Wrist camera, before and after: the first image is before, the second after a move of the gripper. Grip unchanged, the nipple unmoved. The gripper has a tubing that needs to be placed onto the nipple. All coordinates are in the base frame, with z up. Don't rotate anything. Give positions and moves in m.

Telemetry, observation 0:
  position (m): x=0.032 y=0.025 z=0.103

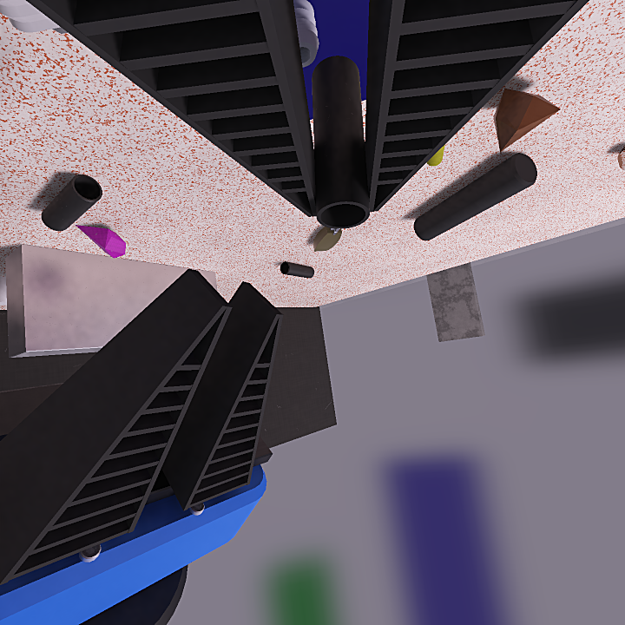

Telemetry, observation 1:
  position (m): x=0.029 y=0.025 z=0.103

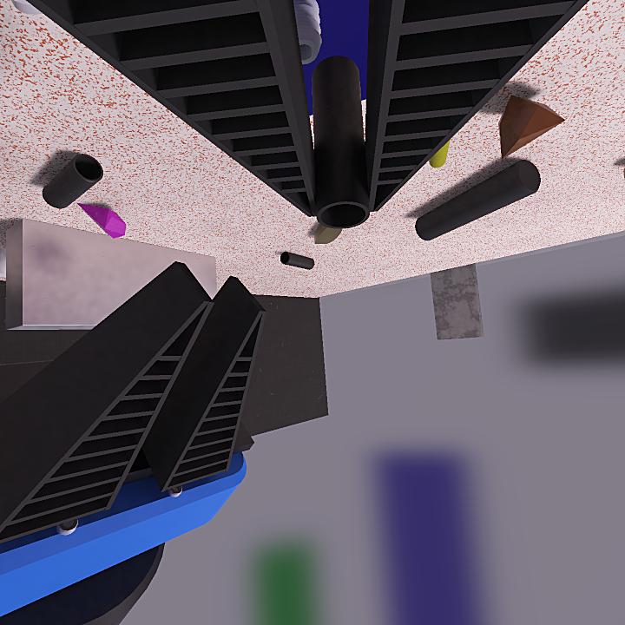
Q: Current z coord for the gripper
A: 0.103 m
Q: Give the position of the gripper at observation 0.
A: x=0.032 y=0.025 z=0.103
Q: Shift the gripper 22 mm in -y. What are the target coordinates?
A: x=0.029 y=0.003 z=0.103
